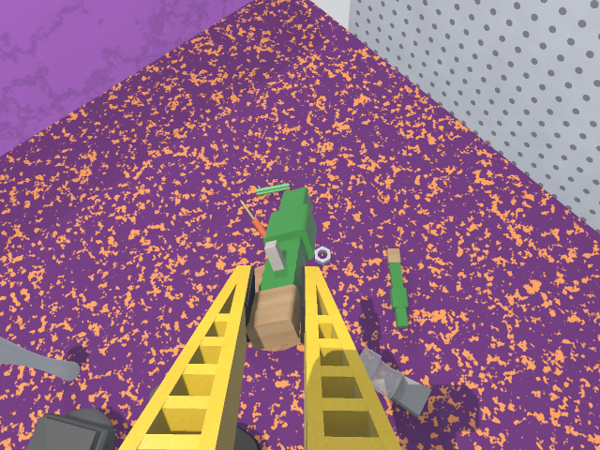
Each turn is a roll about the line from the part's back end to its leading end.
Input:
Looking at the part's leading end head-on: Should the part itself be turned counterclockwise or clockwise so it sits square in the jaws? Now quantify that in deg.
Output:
Counterclockwise, 18.9 degrees
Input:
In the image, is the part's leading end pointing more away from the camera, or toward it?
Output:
Away
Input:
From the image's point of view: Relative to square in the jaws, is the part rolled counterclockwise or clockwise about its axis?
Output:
Counterclockwise
